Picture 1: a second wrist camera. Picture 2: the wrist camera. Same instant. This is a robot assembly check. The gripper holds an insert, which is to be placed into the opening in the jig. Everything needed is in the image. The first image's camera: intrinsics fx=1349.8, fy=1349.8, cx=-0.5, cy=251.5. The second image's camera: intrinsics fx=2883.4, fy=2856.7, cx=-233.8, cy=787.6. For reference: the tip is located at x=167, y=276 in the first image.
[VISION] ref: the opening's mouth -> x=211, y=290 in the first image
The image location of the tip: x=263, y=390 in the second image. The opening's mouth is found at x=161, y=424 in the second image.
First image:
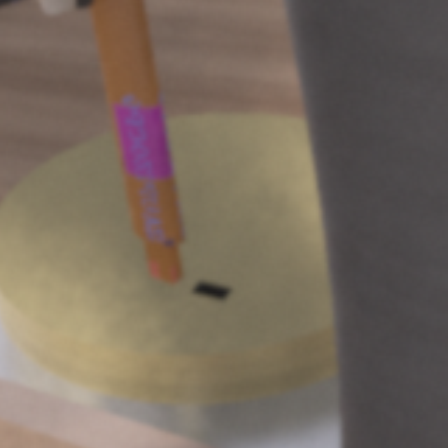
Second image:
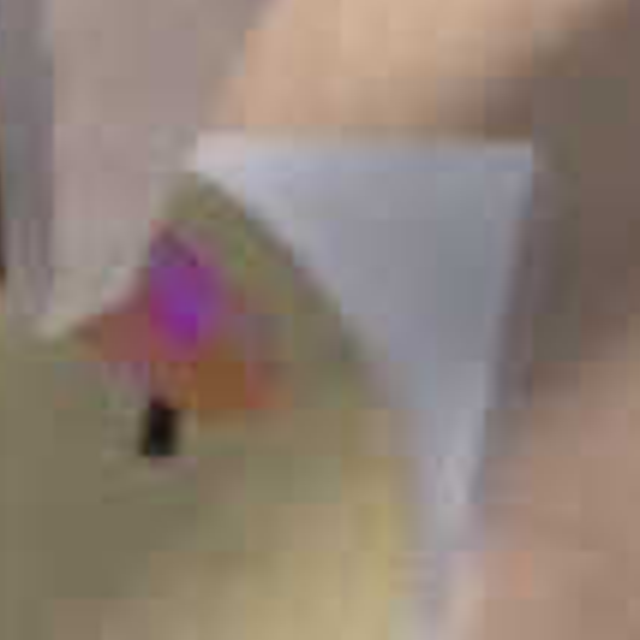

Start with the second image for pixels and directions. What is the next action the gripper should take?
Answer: Swing the insert's rear end 4° up in the image, pivoting on its tip. Roll it 14° counterclockwise, as seen from its rear end. Move the insert 8.7 mm left and 2.2 mm up in the image. Then push it straight in.

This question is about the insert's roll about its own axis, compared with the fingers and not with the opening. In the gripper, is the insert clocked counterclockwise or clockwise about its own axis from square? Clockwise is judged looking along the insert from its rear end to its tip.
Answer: counterclockwise
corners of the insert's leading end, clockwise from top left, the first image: x=150, y=276, x=160, y=268, x=184, y=277, x=173, y=285
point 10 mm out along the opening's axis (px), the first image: x=205, y=219
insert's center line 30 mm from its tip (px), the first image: x=120, y=24
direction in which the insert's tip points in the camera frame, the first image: [0.21, 0.85, 0.48]
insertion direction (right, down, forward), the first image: [0.16, 0.83, 0.54]
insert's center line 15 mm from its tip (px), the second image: x=167, y=316
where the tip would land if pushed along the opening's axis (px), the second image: x=304, y=435
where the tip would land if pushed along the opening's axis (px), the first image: x=173, y=333

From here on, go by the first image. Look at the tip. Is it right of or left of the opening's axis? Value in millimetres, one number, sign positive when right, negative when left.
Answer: -4.9

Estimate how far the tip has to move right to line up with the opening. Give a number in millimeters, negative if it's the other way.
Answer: 4.9
